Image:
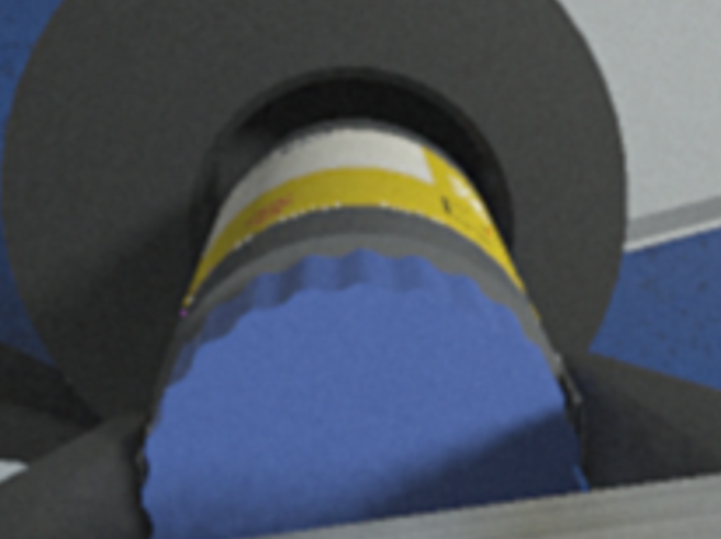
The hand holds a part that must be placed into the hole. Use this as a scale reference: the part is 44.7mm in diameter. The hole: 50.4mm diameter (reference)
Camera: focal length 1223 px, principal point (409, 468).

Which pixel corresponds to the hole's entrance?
(352, 236)

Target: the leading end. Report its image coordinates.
(353, 259)

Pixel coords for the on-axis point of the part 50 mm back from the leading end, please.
(358, 362)

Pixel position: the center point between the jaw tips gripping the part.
(361, 415)

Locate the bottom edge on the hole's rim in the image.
(355, 379)

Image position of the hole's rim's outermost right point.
(503, 234)

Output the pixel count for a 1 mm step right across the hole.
6.0

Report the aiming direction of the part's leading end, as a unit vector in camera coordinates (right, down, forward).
[-0.05, -0.41, 0.91]

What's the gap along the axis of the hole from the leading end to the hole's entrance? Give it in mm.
Hard to tell when looking along the axis: roughly 0 to 22 mm. A side view would settle it.

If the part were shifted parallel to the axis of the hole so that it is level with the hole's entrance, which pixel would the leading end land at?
(353, 252)

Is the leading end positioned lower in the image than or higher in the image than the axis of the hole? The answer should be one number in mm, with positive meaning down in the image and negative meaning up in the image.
+3

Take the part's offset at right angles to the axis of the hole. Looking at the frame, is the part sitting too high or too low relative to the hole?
Too low

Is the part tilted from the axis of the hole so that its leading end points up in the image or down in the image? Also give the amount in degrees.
0°

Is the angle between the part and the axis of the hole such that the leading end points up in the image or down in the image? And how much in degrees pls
0°

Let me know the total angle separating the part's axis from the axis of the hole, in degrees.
0°
